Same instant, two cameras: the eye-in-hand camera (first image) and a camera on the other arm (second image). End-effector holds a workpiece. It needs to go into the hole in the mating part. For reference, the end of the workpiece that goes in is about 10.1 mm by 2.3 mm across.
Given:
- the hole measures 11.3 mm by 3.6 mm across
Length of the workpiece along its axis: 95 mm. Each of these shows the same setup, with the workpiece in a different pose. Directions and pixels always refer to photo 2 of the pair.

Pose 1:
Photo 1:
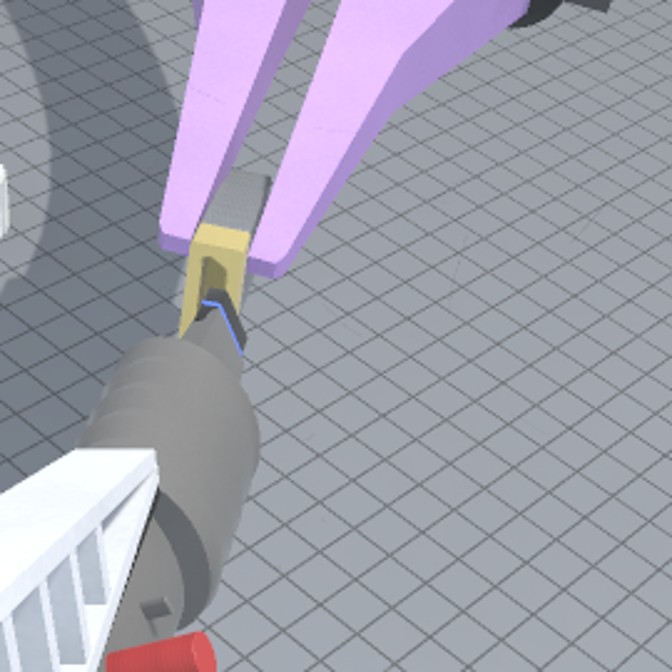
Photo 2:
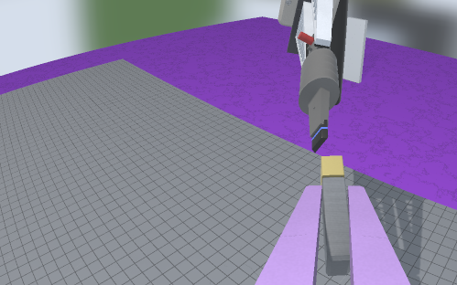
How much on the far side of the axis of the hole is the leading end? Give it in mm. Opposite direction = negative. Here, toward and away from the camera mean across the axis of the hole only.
-2.2
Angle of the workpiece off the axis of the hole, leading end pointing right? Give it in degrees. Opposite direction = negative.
-2
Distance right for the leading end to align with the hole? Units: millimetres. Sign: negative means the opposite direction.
4.0
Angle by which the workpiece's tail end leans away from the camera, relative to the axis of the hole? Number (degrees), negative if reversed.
4
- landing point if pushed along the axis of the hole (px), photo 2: (320, 166)
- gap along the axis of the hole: 10.9 mm

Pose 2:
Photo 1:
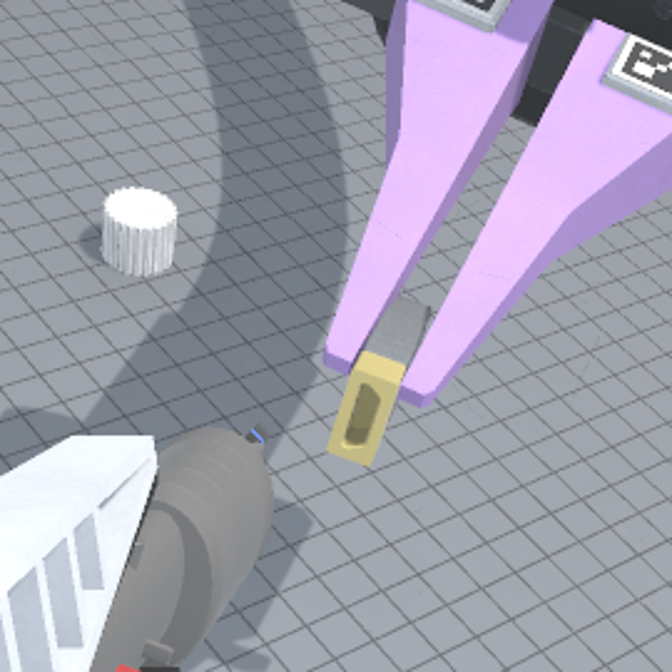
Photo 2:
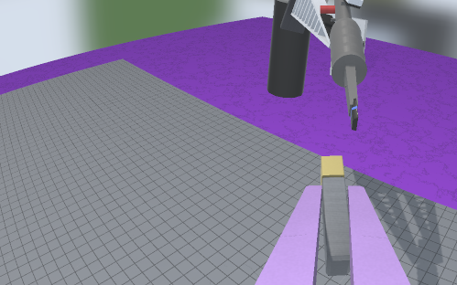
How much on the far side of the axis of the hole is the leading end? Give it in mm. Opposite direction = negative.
1.9
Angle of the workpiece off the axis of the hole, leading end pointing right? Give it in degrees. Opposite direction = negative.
-2
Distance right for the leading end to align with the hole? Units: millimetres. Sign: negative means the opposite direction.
-11.5
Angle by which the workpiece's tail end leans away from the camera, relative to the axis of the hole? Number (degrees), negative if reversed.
-10
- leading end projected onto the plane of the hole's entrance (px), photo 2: (361, 168)
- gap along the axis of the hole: 24.1 mm

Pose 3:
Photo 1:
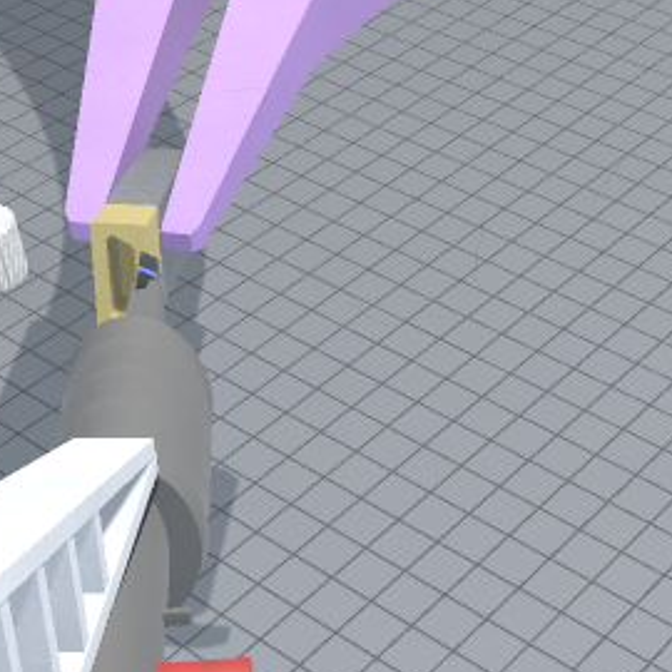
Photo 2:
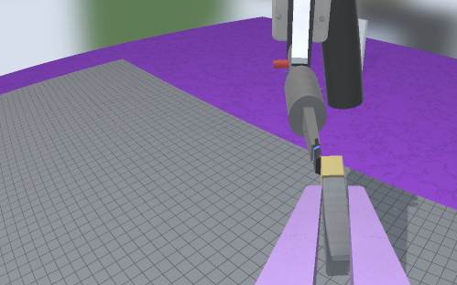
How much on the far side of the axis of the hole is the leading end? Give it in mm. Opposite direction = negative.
-0.3
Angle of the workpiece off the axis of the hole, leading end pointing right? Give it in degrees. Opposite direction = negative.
7
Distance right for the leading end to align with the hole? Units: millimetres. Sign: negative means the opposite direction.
4.6
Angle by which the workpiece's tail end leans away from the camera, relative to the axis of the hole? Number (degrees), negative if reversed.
6
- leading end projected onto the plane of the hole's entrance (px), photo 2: (318, 169)
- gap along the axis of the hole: 1.6 mm
